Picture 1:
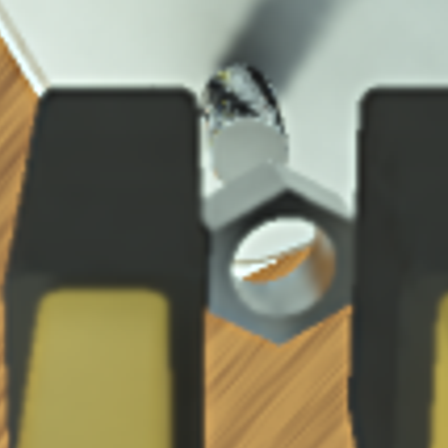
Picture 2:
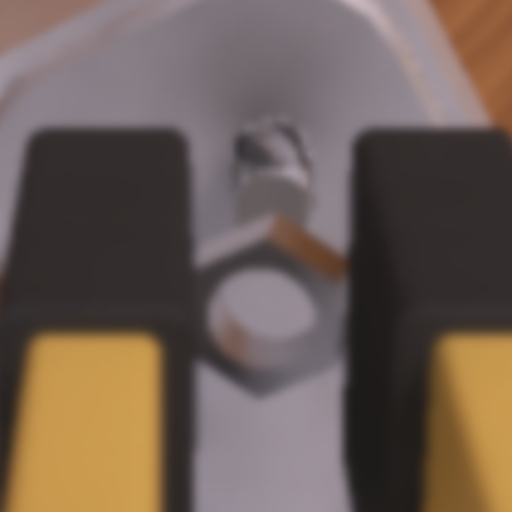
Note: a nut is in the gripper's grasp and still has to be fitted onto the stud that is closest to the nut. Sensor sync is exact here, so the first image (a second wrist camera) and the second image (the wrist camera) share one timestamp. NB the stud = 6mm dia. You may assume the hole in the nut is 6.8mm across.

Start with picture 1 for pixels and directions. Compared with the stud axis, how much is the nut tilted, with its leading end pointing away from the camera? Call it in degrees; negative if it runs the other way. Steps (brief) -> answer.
Leading end at x=264, y=235
10 mm back along its center line: x=303, y=301
If it were straight, that would be at x=277, y=299
The difference has a component of 7.3 px further from the camera
At about 14.77 px/mm, that's 7.3 / 14.77 = 0.5 mm
Its back end leans asin(0.5 / 10) = 3° that way, so its leading end points nearer to the camera
Answer: -3
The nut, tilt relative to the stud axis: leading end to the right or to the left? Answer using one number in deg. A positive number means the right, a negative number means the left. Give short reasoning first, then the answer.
Leading end at x=264, y=235
10 mm back along its center line: x=303, y=301
If it were straight, that would be at x=277, y=299
The difference has a component of 25.1 px to the right
At about 16.34 px/mm, that's 25.1 / 16.34 = 1.5 mm
Its back end leans asin(1.5 / 10) = 9° that way, so its leading end points to the left
Answer: -9
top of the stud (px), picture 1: x=248, y=155
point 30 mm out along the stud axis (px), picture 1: x=283, y=336
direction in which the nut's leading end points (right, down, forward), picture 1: [-0.20, -0.39, 0.90]
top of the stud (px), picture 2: x=272, y=207
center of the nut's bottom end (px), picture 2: x=274, y=290
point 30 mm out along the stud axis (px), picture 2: x=277, y=389
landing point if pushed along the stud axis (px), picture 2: x=272, y=208
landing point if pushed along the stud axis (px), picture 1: x=249, y=154
